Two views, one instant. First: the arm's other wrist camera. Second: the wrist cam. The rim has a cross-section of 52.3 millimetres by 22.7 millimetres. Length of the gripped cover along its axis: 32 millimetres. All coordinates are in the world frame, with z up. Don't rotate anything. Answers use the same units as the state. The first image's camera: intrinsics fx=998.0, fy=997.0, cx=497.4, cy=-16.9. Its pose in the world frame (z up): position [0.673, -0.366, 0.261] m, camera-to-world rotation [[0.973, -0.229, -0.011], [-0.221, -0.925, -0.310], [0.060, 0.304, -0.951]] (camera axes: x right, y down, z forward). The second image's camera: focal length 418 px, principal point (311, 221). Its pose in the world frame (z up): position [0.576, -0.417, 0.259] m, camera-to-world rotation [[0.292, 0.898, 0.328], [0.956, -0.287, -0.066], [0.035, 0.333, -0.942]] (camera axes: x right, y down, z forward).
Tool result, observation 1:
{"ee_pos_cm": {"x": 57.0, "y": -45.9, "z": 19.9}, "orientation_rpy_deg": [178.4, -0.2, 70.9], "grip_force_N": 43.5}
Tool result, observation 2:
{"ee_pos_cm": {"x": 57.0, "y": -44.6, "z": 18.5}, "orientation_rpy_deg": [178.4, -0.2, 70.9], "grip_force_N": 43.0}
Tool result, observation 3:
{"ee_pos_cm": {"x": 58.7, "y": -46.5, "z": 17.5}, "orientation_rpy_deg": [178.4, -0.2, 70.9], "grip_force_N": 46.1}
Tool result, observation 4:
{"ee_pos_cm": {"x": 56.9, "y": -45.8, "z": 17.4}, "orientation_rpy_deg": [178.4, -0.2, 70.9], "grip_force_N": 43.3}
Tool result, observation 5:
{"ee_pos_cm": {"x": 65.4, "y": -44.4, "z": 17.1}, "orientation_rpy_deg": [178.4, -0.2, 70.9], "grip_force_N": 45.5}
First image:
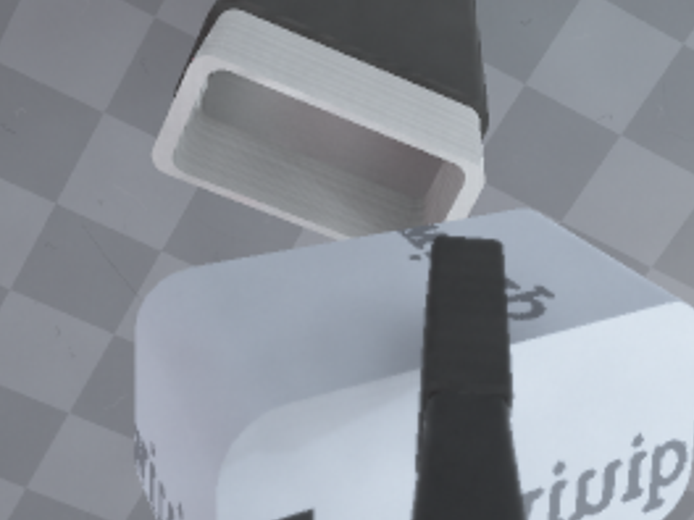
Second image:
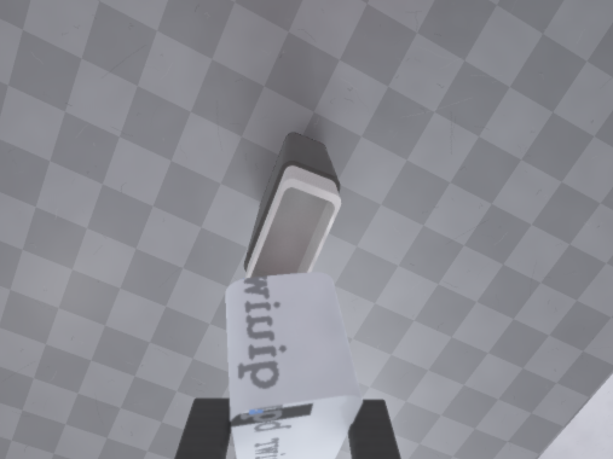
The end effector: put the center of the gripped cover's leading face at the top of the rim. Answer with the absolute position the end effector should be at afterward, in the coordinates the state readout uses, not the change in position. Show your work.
Now at {"x": 65.4, "y": -44.4, "z": 17.1}
Move by {"x": -0.9, "y": 0.6, "z": -3.9}
x: 65.4 - 0.9 = 64.5
y: -44.4 + 0.6 = -43.8
z: 17.1 - 3.9 = 13.2
Answer: {"x": 64.5, "y": -43.8, "z": 13.2}
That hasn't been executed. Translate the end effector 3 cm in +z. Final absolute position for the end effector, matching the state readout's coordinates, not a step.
{"x": 65.4, "y": -44.4, "z": 20.1}
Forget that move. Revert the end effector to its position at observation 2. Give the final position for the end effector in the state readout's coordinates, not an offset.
{"x": 57.0, "y": -44.6, "z": 18.5}
